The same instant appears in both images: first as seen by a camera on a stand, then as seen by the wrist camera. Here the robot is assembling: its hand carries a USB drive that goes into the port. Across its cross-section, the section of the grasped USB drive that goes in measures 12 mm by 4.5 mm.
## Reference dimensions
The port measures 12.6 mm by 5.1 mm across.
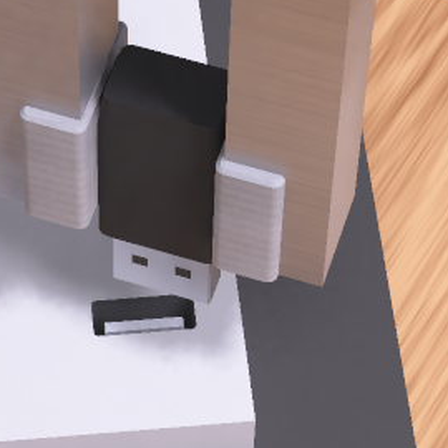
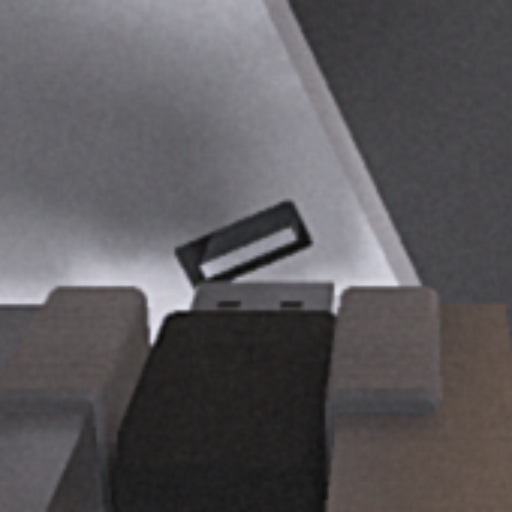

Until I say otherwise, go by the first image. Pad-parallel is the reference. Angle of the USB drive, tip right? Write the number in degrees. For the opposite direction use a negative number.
0
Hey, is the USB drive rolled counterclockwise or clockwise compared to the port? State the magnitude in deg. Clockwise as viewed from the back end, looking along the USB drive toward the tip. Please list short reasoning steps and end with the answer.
Across its tip, its midline runs from (119, 263) to (215, 290)
Matched to the port, that would run from (116, 280) to (217, 272)
So it's rolled about 24° clockwise
Final answer: clockwise, 24°
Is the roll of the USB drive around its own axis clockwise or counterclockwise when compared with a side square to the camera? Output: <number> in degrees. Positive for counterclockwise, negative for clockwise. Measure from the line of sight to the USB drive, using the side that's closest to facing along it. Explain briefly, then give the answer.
Across its tip, its midline runs from (119, 263) to (215, 290)
Square to the camera, that would run from (116, 276) to (217, 277)
So it's rolled about 17° clockwise
Final answer: -17
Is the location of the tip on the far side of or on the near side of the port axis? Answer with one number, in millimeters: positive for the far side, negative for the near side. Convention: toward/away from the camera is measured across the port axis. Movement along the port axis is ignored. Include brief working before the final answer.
The first image: tip at (167, 276), port at (143, 314)
The second image: tip at (267, 305), port at (243, 247)
Let g be the gap along the axis, d the offset away from the first image's camera, and s the offset to the right in the first image
s ≈ 2.8 mm
In the first image it looks 4.5 mm out along the axis: 0.52 g + 0.86 d - 0.01 s = 4.5
In the second image it looks 4.2 mm out along the axis: 0.34 g - 0.75 d - 0.56 s = 4.2
Solving: g = 12.2 mm, d = -2.1 mm
Final answer: -2.1
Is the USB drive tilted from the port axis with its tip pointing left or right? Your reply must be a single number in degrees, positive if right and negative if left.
0
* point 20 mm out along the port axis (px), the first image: (143, 225)
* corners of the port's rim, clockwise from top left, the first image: (90, 301), (192, 293), (197, 328), (94, 336)
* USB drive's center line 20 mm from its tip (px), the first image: (168, 183)
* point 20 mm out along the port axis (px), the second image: (219, 326)
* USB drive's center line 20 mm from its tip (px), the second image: (244, 399)
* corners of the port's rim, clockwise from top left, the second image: (171, 249), (291, 197), (315, 245), (196, 295)
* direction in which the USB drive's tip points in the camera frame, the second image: [0.00, -0.43, 0.90]
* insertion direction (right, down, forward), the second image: [0.00, -0.43, 0.90]
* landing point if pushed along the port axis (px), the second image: (278, 258)
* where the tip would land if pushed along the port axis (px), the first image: (166, 329)
